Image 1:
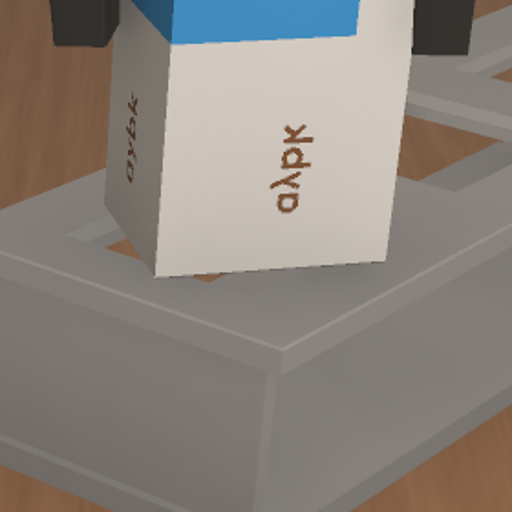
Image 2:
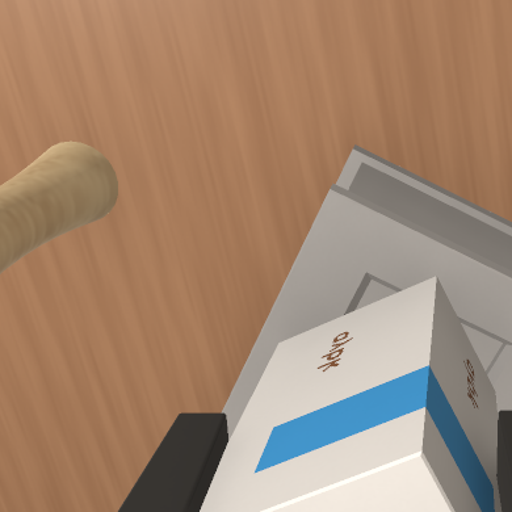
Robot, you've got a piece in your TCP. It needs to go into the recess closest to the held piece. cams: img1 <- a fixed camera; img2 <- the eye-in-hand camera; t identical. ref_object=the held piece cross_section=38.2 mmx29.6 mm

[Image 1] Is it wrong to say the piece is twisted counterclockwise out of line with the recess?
Yes
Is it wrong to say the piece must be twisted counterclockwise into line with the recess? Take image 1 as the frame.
No
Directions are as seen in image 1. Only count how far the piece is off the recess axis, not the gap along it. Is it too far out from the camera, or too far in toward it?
Too far in toward the camera, 7 mm.
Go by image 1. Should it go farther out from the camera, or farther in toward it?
Farther out from the camera, 7 mm.
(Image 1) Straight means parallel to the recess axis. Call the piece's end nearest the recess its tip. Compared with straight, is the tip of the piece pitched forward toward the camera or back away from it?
The tip is pitched back away from the camera.
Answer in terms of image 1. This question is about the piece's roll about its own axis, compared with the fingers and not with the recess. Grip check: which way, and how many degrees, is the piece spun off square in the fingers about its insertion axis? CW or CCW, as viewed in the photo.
CCW 25°
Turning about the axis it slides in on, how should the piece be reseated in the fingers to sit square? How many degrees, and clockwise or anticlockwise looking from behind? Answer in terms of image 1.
25 degrees clockwise
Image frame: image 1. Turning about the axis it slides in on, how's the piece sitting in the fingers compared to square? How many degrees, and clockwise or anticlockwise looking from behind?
25 degrees anticlockwise
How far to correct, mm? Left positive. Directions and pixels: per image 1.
1 mm
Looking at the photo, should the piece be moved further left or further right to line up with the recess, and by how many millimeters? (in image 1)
Further left, 1 mm
